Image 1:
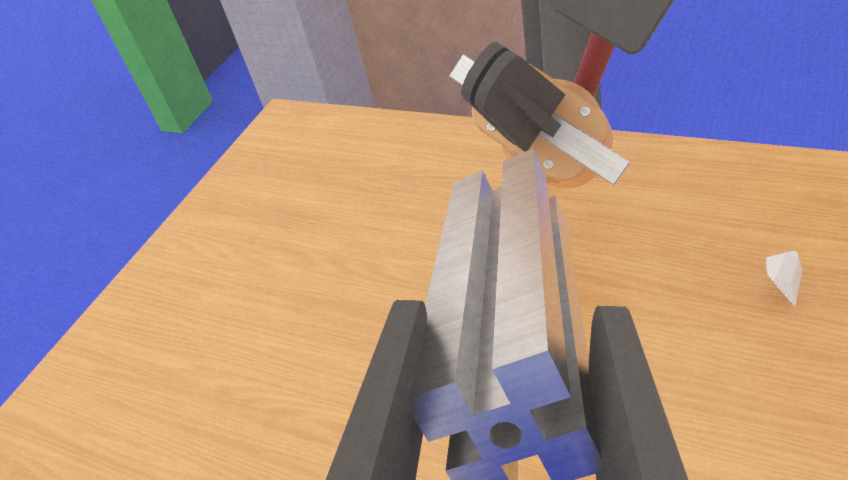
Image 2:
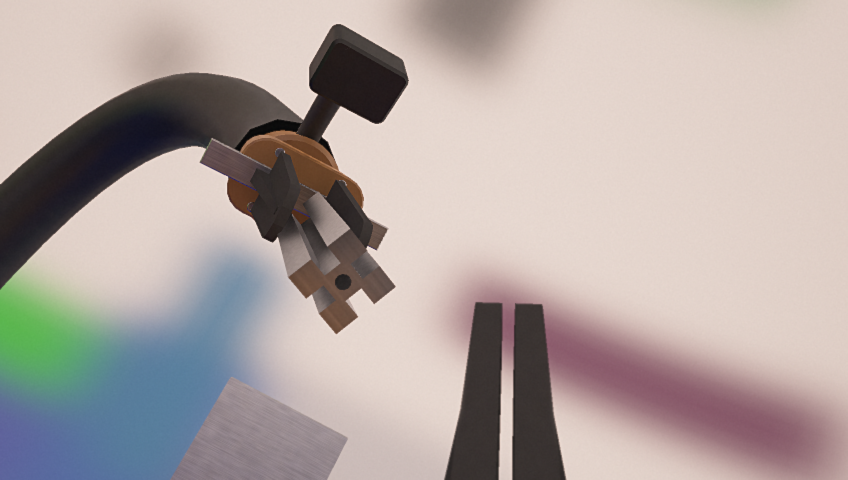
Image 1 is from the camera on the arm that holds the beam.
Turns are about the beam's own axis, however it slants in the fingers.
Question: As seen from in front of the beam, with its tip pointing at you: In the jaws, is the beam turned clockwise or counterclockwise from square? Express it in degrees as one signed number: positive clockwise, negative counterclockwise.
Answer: 25
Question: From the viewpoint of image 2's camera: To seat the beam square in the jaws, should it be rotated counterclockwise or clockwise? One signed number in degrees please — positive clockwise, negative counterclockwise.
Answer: -25
